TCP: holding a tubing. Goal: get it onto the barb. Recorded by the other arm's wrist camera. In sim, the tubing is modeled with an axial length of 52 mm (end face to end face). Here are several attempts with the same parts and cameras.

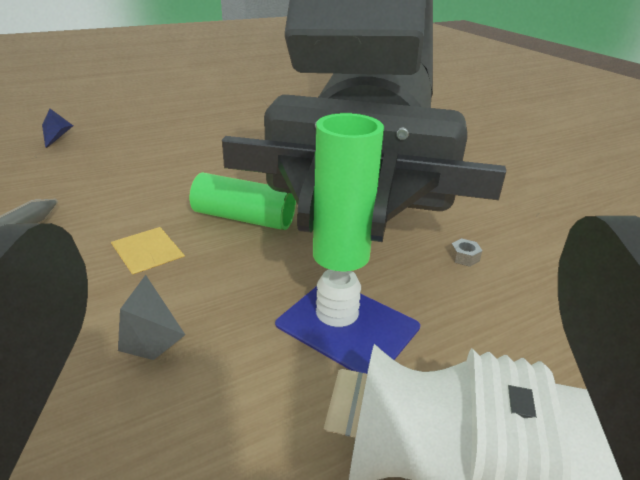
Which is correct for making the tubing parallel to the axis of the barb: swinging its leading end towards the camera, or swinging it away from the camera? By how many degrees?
0 deg
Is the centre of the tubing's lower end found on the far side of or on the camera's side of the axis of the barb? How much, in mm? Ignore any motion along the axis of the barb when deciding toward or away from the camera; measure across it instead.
0.0 mm
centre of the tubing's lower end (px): [341, 254]

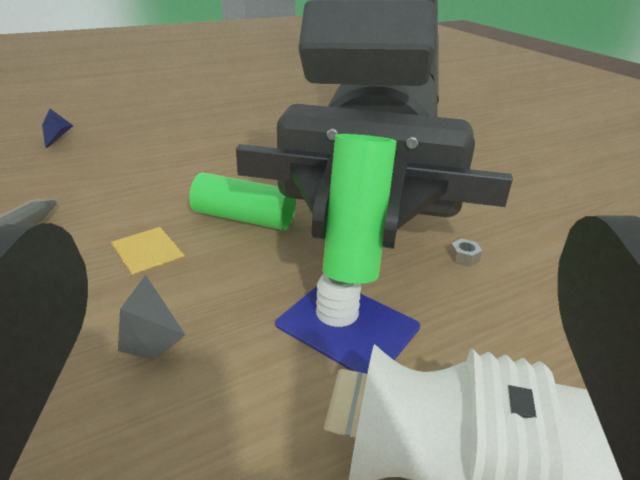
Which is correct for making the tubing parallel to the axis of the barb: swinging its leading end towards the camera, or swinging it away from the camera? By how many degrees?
16 deg away
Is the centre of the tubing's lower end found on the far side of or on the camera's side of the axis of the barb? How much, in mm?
1.6 mm to the camera's side
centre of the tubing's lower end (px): [350, 273]

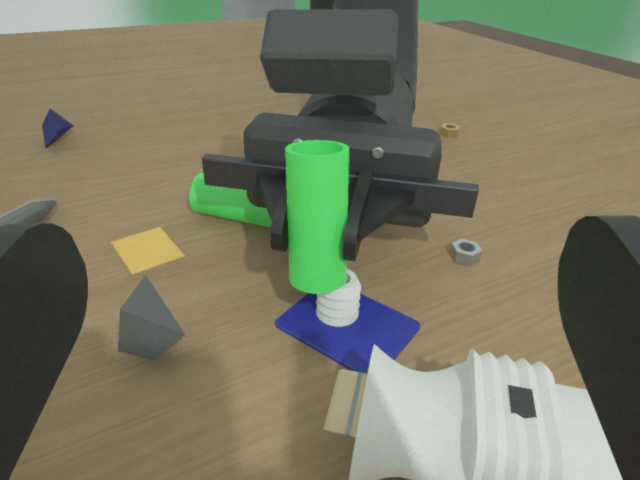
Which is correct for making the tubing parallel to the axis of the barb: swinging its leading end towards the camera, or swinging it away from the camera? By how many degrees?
8 deg away
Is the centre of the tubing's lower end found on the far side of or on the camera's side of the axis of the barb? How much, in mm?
3.9 mm to the camera's side
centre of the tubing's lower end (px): [317, 279]

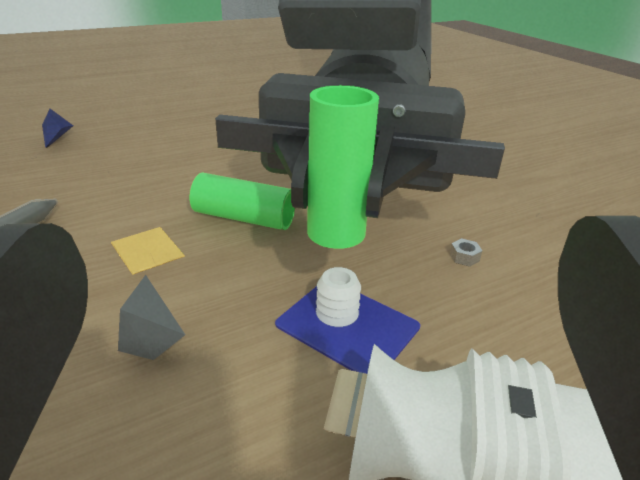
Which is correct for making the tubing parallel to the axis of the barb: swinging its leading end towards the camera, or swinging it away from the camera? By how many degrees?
0 deg
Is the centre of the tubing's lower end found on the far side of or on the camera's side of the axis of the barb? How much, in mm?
1.3 mm to the far side
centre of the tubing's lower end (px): [336, 232]
